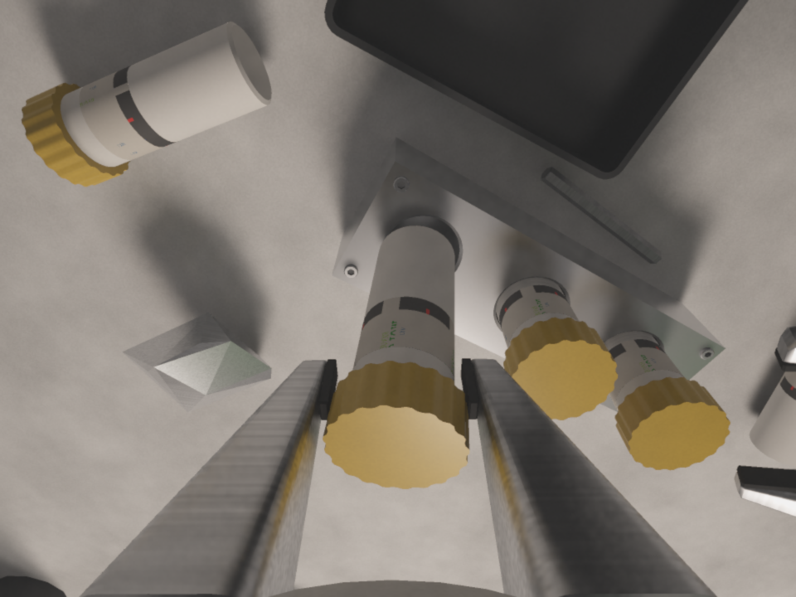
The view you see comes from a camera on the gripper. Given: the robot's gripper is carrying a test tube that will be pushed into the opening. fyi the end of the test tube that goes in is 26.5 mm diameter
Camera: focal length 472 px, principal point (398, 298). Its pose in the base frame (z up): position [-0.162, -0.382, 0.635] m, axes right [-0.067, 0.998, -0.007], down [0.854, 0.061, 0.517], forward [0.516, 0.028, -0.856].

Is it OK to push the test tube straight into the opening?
Not yet. Swing the test tube's back end 6° to the right and 8° toward the viewer, pivoting on its tip. Move the test tube 2.1 mm to the right and 2.2 mm away from the viewer. Then guide it straight in.
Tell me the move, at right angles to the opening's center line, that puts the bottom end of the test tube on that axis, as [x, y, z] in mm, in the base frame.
[1.9, 2.4, 0.0]
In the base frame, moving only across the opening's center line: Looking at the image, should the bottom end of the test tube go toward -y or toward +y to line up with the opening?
+y
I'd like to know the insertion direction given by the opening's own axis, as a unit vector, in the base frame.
[0.00, 0.00, -1.00]
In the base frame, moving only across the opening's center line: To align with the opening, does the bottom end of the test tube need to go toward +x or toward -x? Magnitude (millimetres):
1.9 mm +x
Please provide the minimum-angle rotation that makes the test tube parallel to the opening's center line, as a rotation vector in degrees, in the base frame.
[-4, -9, 0]
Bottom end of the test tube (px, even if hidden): (416, 257)
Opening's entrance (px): (422, 252)
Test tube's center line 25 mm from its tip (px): (411, 303)
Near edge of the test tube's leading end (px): (413, 227)
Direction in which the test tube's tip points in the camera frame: [0.09, -0.64, 0.76]
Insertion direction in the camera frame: [0.01, -0.52, 0.86]
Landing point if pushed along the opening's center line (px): (416, 247)
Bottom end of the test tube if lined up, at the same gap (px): (422, 262)
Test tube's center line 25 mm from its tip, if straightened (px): (418, 293)
